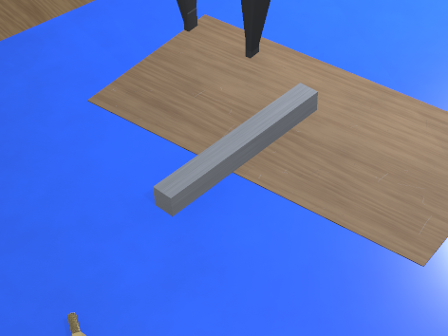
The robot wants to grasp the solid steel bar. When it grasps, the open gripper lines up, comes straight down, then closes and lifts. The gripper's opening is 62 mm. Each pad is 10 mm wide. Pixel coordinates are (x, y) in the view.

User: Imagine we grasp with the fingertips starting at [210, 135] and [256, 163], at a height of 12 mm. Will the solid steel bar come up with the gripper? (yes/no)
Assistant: yes
